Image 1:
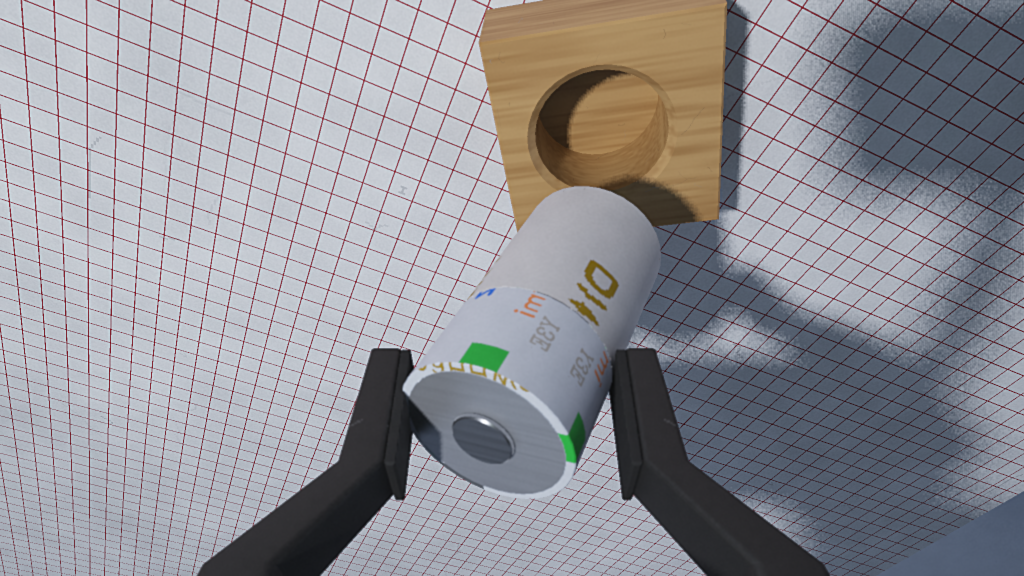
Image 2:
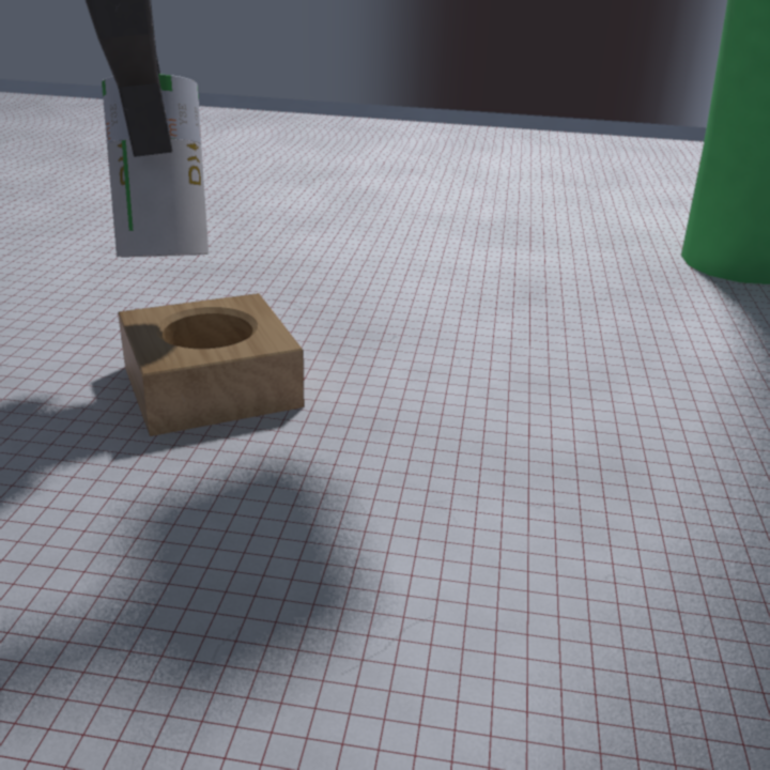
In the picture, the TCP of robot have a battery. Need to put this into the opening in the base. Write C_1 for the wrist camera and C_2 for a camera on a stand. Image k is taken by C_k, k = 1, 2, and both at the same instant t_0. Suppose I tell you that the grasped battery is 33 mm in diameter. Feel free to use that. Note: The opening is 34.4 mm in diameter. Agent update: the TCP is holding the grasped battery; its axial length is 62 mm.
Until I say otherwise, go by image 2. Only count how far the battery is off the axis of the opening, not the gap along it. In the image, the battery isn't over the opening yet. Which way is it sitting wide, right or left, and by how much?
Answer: Left, 14.0 mm
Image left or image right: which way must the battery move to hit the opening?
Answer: Image right
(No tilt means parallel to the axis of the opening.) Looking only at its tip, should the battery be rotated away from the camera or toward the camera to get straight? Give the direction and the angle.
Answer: Away from the camera, 20°
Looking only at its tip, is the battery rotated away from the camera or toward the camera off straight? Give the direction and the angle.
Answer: Toward the camera, 20°
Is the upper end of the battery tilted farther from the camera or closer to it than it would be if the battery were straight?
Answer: farther
